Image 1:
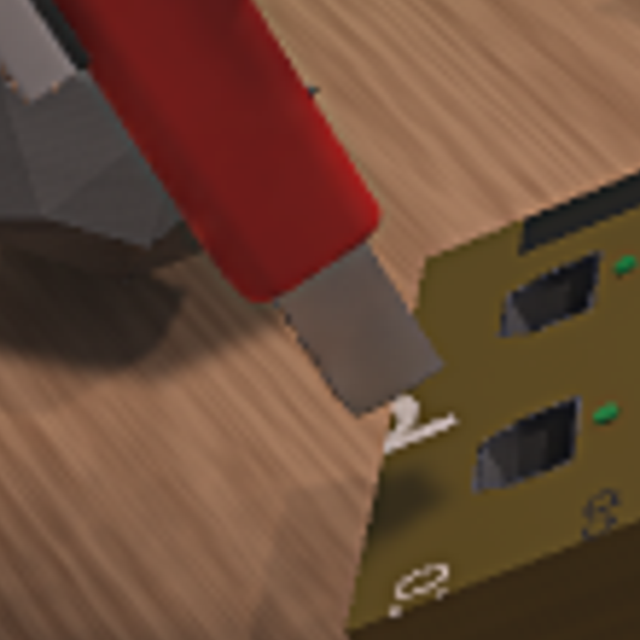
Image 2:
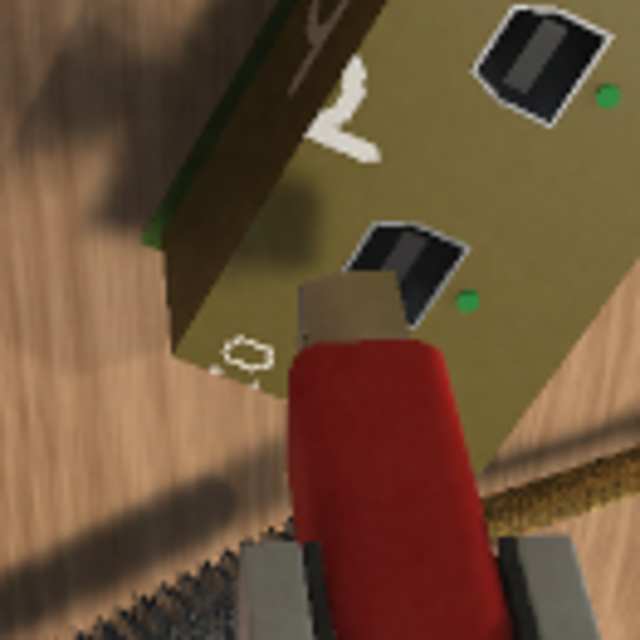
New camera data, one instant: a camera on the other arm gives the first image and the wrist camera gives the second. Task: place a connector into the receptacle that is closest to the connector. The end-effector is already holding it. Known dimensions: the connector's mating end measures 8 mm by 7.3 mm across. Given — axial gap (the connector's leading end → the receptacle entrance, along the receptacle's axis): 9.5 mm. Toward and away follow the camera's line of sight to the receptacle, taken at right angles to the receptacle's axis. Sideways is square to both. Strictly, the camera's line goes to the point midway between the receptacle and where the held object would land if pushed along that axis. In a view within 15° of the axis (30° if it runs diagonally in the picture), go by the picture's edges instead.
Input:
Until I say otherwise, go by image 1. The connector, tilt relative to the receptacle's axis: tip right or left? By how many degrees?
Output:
0°
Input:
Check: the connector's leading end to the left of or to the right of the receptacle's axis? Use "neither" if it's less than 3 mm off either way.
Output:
left
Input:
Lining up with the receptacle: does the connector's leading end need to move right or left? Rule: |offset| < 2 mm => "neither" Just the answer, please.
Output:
right
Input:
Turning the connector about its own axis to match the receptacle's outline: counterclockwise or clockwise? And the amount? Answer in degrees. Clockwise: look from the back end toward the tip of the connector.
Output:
clockwise, 27°
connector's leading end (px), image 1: (386, 379)
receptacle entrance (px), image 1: (526, 448)
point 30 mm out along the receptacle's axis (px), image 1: (317, 107)
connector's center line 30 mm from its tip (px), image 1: (163, 26)
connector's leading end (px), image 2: (344, 313)
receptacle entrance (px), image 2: (398, 270)
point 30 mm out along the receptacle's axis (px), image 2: (456, 505)
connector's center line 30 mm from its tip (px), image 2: (395, 573)
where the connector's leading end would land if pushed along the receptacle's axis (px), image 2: (330, 247)
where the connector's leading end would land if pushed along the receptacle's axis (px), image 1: (451, 481)
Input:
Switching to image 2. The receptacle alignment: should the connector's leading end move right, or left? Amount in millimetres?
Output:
right, 5.0 mm
